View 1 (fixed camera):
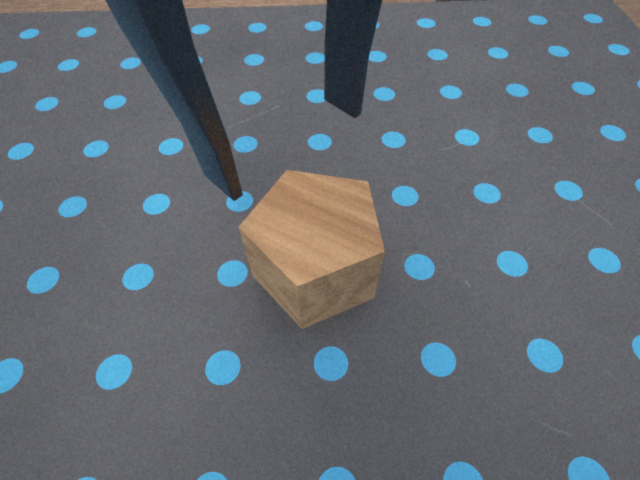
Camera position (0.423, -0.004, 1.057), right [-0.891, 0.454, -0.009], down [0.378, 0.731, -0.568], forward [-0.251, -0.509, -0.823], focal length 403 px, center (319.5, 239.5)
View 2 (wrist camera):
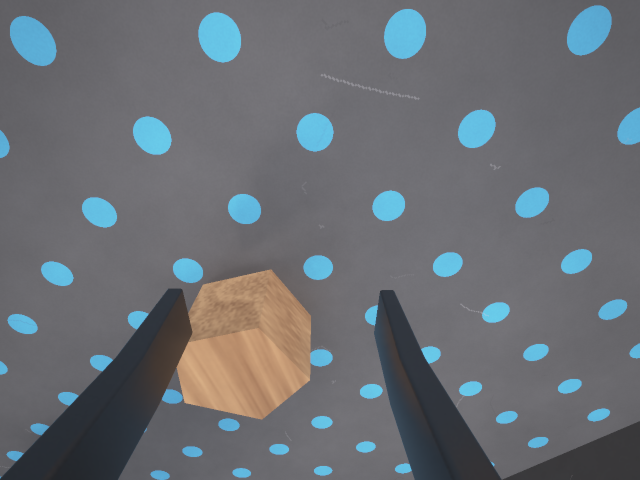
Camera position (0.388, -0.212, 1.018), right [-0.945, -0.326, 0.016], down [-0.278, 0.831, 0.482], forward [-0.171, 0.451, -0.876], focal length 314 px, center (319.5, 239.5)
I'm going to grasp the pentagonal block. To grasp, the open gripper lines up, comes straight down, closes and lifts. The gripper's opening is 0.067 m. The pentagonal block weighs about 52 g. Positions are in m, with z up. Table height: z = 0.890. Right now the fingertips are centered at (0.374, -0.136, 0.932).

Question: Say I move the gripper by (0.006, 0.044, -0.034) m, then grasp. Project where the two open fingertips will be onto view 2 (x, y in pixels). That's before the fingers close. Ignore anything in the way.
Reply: (187, 325) and (319, 326)

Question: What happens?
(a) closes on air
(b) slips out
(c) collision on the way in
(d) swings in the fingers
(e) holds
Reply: e

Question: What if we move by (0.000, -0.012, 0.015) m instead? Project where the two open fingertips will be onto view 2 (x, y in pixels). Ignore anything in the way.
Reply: (175, 317) and (402, 318)

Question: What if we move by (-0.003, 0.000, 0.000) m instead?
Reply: (195, 314) and (383, 315)
